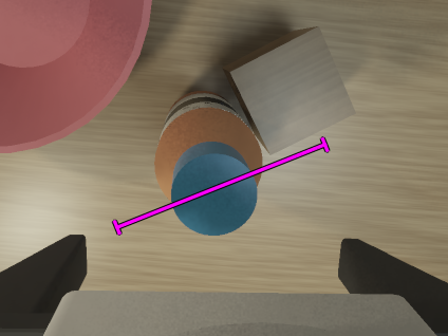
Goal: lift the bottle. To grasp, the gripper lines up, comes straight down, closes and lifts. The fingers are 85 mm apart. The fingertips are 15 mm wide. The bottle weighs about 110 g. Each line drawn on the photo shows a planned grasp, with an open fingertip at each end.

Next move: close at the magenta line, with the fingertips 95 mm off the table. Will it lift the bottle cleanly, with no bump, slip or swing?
Yes.
